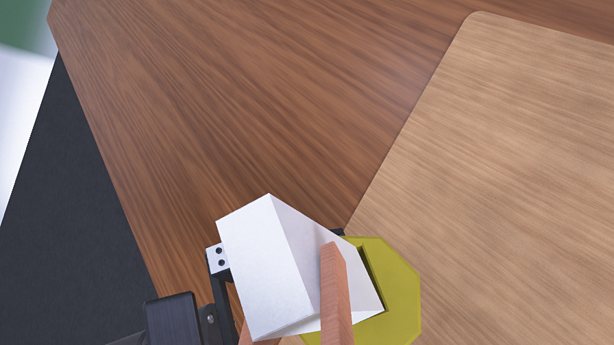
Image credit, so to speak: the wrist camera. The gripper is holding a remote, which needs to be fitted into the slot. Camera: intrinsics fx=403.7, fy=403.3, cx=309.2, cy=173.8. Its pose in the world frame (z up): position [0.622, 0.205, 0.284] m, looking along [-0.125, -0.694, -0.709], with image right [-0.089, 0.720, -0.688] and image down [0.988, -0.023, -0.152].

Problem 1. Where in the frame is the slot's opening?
(356, 282)

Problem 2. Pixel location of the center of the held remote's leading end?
(354, 284)

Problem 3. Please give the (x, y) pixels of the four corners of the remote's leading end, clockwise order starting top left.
(326, 261), (355, 247), (383, 309), (352, 323)

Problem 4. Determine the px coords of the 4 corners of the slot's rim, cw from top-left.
(328, 257), (361, 245), (386, 309), (351, 322)

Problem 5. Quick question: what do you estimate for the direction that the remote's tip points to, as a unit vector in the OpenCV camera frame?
[0.32, 0.30, 0.90]

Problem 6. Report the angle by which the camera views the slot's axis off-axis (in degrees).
8.7 degrees

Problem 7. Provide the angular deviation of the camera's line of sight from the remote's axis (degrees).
13.0 degrees

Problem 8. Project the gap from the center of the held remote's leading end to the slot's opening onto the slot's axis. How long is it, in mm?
Hard to tell when looking along the axis: probably 0 to 21 mm. A look from the side would help.

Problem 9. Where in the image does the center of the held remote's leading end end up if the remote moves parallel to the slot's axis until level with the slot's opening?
(355, 287)

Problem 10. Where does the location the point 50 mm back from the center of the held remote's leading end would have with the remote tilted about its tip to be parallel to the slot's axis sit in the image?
(342, 270)

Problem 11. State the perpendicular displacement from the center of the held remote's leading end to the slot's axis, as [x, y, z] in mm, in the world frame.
[-2.5, -0.2, -0.6]

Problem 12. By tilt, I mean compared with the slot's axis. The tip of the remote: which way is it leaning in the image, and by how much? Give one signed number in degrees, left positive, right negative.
-7.3°

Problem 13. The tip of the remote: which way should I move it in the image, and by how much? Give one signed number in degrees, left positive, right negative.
7.3°

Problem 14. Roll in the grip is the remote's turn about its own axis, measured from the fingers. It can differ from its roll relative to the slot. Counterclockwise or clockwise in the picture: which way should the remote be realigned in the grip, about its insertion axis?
clockwise

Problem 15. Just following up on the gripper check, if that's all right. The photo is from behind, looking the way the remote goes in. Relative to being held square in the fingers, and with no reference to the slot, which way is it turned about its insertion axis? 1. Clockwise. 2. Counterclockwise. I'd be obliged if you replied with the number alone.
2

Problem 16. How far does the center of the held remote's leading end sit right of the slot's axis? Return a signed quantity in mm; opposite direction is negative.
0

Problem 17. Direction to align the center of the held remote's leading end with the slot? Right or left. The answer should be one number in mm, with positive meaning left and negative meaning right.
0

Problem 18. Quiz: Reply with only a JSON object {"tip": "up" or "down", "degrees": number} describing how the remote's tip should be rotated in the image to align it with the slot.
{"tip": "down", "degrees": 3.7}

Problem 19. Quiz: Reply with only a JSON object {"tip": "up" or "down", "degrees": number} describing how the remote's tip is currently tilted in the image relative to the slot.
{"tip": "up", "degrees": 3.7}

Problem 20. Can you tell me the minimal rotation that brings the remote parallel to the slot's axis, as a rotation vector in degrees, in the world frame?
[-7, -5, 1]

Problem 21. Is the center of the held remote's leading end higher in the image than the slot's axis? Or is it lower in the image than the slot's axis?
lower

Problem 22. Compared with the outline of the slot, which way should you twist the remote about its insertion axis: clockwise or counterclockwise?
Twist it clockwise.

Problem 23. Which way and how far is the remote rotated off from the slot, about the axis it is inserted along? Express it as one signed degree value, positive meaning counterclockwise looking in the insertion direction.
+3.7°
